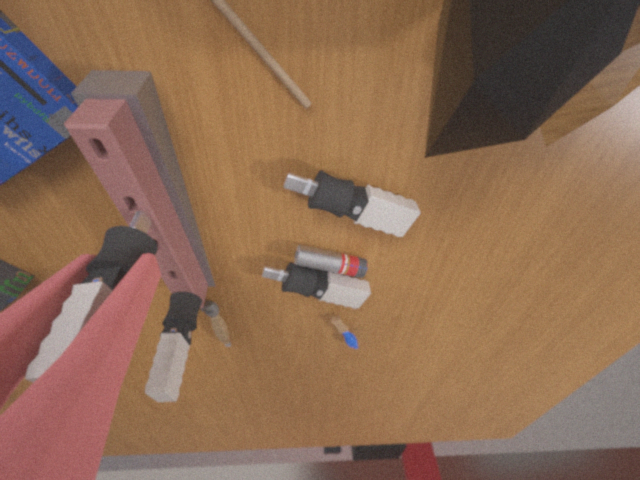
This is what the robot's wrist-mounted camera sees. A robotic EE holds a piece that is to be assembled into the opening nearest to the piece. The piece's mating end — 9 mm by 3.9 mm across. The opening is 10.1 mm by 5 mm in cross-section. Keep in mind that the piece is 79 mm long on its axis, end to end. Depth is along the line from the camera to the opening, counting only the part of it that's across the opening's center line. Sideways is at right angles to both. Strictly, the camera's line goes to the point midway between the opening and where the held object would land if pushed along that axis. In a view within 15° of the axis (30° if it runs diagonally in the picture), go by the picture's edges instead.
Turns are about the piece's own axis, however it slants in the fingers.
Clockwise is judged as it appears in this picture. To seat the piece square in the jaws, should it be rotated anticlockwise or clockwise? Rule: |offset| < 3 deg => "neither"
Clockwise
